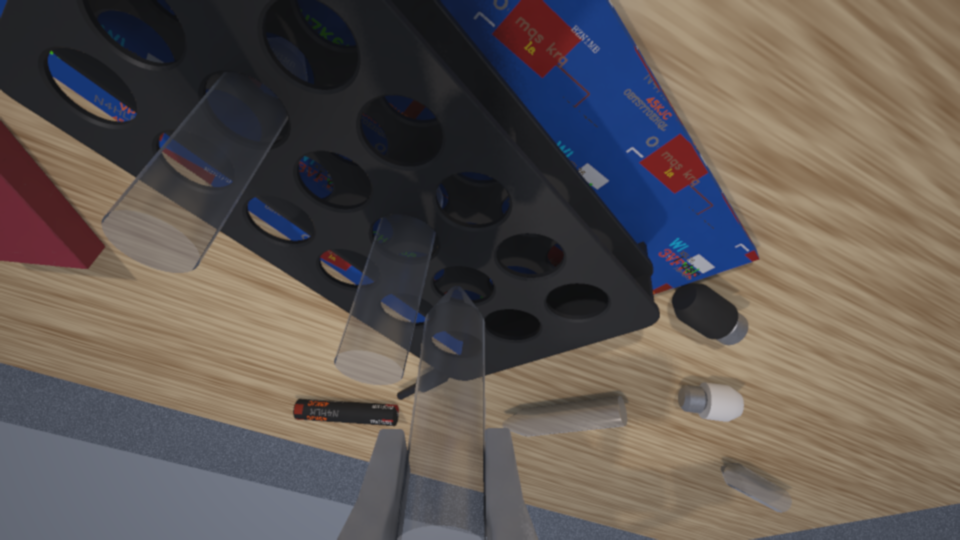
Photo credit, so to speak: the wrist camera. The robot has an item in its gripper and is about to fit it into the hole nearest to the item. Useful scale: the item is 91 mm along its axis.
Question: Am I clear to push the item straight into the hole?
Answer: Not yet. Swing the item's back end 4 degrees to the left and 16 degrees away from the viewer, pivoting on its leading end. Shift the item 2.1 mm to the right and 6.2 mm away from the viewer. Then guide it straight in.
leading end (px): [456, 291]
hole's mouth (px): [463, 287]
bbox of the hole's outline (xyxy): [432, 267, 493, 305]
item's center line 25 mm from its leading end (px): [453, 338]
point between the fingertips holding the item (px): [446, 451]
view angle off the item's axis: 38 degrees
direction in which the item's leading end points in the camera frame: [0.00, -0.58, 0.82]
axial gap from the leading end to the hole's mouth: 7.0 mm
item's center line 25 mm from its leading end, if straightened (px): [446, 351]
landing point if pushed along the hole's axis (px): [459, 276]
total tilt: 16 degrees
